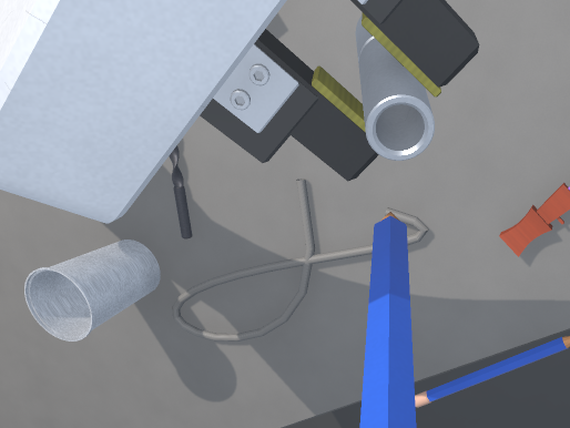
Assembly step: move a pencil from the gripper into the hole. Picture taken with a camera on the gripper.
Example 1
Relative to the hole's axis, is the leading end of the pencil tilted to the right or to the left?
Right

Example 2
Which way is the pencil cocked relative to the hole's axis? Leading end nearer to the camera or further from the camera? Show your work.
If it were straight, the pencil would be seen about 34° from end-on
It's seen about 22° from end-on
Its rear end leans 34 - 22 = 12° nearer to the camera, so its leading end points further from the camera
Answer: Further

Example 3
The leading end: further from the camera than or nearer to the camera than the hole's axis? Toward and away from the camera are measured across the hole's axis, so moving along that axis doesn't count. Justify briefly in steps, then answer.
Leading end at (390, 213), hole at (400, 129)
Gap along the axis ≈ 0.2 mm
Pushed straight in, it lands at (390, 212)
Its miss has a component of 79.8 px further from the camera
Scale that way ≈ 3.58 px/mm
Offset = 79.8 / 3.58 = 22.3 mm
Answer: Further

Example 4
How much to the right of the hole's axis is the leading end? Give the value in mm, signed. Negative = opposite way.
-5.7
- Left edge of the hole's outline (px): (376, 134)
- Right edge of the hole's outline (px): (424, 125)
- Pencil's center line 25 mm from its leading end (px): (390, 255)
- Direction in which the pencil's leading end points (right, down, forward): [0.00, -0.54, 0.84]
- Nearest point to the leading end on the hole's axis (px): (400, 130)
